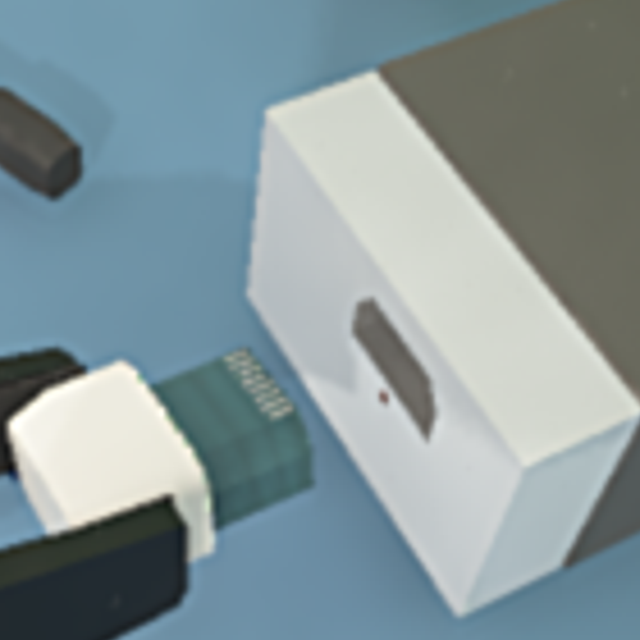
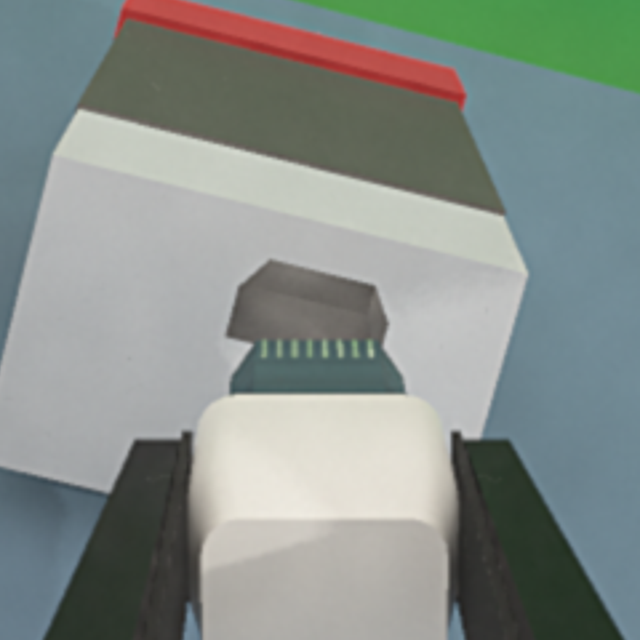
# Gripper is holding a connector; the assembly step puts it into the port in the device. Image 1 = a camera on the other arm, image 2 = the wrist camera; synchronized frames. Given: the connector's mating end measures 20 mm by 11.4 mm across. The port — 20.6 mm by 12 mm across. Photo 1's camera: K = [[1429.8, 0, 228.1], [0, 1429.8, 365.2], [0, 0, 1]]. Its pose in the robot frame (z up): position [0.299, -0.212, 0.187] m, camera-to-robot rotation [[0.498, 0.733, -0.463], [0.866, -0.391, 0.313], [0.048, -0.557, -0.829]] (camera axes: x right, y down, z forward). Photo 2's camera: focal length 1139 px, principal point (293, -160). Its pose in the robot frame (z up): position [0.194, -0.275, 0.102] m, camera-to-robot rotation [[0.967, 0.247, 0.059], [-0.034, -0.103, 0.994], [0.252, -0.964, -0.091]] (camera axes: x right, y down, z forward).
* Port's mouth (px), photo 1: (394, 362)
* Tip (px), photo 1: (275, 408)
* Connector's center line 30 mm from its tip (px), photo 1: (64, 498)
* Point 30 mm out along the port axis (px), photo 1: (196, 447)
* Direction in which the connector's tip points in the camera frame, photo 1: [0.88, -0.36, 0.30]
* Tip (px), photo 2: (316, 385)
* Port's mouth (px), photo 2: (311, 314)
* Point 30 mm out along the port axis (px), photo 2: (315, 458)
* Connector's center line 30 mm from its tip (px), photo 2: (323, 577)
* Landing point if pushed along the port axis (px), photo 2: (314, 305)
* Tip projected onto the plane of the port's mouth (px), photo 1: (396, 356)
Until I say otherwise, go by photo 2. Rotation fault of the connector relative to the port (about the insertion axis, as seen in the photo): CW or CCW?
CCW
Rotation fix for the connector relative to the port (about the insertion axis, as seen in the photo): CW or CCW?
CW
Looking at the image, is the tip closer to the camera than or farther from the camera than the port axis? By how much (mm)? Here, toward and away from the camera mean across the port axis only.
Closer, 1.2 mm
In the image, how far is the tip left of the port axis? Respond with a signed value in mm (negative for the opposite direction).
-0.4
